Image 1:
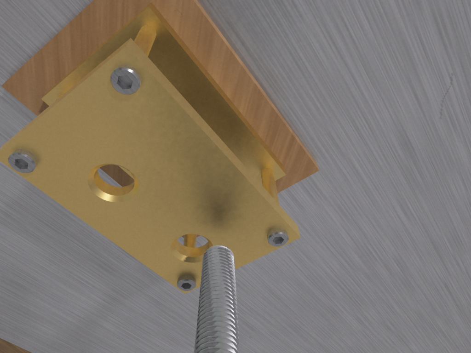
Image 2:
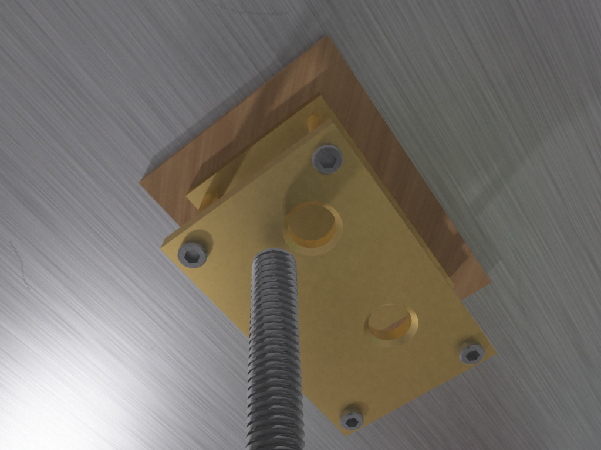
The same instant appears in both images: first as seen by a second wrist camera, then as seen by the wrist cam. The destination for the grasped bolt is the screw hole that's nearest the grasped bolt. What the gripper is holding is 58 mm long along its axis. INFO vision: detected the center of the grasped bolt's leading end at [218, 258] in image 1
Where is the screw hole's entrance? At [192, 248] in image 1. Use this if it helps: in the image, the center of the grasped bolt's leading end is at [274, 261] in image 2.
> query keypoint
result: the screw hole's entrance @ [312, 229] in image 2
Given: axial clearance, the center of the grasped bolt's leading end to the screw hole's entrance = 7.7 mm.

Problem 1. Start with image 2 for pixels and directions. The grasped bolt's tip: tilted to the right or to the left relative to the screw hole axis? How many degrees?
right, 1 degree
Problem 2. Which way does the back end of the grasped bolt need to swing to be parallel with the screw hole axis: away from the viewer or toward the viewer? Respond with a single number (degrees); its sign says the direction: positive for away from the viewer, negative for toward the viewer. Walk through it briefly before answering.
If it were straight, the grasped bolt would be seen about 29° from end-on
It's seen about 48° from end-on
Its back end leans 48 - 29 = 19° away from the viewer, so its tip points toward the viewer
Final answer: -19
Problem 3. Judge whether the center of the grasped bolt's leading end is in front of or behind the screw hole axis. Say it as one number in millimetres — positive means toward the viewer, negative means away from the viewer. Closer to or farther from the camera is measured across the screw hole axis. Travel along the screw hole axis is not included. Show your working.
Image 2: tip at [274, 261], screw hole at [312, 229]
Image 1: tip at [218, 258], screw hole at [192, 248]
Let g be the gap along the axis, d the offset away from image 2's camera, and s the offset to the right in image 2
s ≈ -9.1 mm
In image 2 it looks 5.9 mm out along the axis: 0.43 g + 0.9 d + 0.08 s = 5.9
In image 1 it looks 2.4 mm out along the axis: 0.75 g - 0.65 d + 0.11 s = 2.4
Solving: g = 7.7 mm, d = 3.7 mm
Final answer: -3.7
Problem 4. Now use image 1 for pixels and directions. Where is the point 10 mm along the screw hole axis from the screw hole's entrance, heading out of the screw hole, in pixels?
[190, 273]
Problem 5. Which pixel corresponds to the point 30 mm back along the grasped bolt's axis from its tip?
[217, 324]
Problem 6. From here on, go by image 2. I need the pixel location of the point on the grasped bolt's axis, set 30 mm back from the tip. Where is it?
[274, 388]
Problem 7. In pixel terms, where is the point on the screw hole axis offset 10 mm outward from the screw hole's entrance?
[315, 249]
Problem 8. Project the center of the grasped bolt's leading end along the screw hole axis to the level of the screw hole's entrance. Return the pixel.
[274, 245]
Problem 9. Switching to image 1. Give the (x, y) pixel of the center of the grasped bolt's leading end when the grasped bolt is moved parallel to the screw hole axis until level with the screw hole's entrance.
[218, 239]
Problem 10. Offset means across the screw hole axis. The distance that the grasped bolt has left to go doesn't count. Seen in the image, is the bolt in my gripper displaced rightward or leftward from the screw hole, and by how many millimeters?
Rightward, 8.7 mm
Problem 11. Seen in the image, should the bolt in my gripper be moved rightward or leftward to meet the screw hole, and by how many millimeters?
Leftward, 8.7 mm
